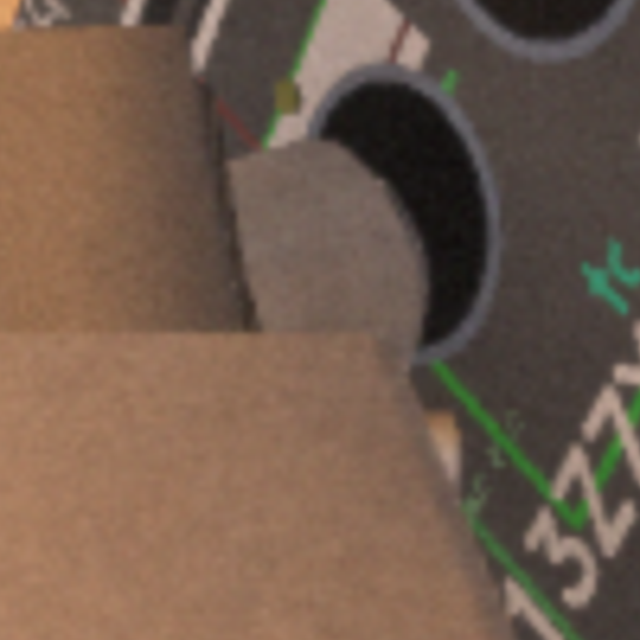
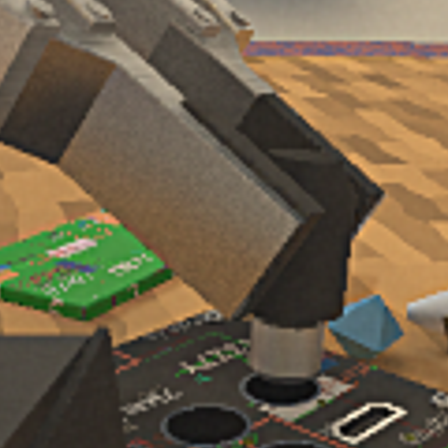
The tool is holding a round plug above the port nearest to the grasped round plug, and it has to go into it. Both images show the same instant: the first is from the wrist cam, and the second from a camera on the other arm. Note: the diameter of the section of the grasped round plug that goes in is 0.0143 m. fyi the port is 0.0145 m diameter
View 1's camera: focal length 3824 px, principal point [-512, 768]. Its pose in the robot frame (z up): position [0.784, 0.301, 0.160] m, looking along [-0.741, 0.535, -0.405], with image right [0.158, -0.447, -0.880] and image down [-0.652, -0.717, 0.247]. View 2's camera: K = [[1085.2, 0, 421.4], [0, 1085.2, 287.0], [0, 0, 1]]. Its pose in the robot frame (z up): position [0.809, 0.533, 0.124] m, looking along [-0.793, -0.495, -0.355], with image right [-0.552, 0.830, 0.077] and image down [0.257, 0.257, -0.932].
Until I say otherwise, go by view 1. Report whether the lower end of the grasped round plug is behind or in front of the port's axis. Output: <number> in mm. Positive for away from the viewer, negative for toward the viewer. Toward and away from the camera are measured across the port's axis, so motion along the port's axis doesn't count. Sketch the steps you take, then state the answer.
View 1: leading end at [367, 257], port at [396, 214]
View 2: leading end at [283, 374], port at [281, 387]
Let g be the gap along the axis, d the offset away from view 1's camera, and s the offset downward in view 1
s ≈ 1.8 mm
In view 1 it looks 1.9 mm out along the axis: 0.78 g + 0.63 d = 1.9
In view 2 it looks 0.4 mm across the axis (right is positive): 0.99 d - 0.16 s = 0.4
Solving: g = 1.9 mm, d = 0.7 mm
Answer: 0.7
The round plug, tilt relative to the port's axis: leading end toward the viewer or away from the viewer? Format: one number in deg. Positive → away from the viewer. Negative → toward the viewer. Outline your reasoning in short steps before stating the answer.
Leading end at [367, 257]
10 mm back along its center line: [212, 311]
If it were straight, that would be at [216, 294]
The difference has a component of 8.5 px away from the viewer
At about 11.49 px/mm, that's 8.5 / 11.49 = 0.7 mm
Its back end leans asin(0.7 / 10) = 4° that way, so its leading end points toward the viewer
Answer: -4
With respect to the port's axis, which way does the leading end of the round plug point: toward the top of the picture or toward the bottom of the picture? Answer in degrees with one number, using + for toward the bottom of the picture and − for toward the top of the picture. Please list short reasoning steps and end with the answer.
Leading end at [367, 257]
10 mm back along its center line: [212, 311]
If it were straight, that would be at [216, 294]
The difference has a component of 15.9 px toward the bottom of the picture
At about 19.19 px/mm, that's 15.9 / 19.19 = 0.8 mm
Its back end leans asin(0.8 / 10) = 5° that way, so its leading end points toward the top of the picture
Answer: -5
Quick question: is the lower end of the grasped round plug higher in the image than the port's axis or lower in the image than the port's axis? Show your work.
Leading end at [367, 257], port at [396, 214]
Gap along the axis ≈ 1.9 mm
Pushed straight in, it lands at [395, 250]
Its miss has a component of 34.5 px toward the bottom of the picture
Scale that way ≈ 18.82 px/mm
Offset = 34.5 / 18.82 = 1.8 mm
Answer: Lower
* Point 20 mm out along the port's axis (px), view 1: [89, 288]
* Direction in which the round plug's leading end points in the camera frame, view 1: [0.89, -0.33, 0.33]
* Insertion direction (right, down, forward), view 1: [0.88, -0.25, 0.40]
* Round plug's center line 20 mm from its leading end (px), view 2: [293, 277]
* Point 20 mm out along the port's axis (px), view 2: [284, 293]
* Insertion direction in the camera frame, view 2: [-0.08, 0.93, 0.36]
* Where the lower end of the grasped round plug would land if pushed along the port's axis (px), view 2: [283, 383]
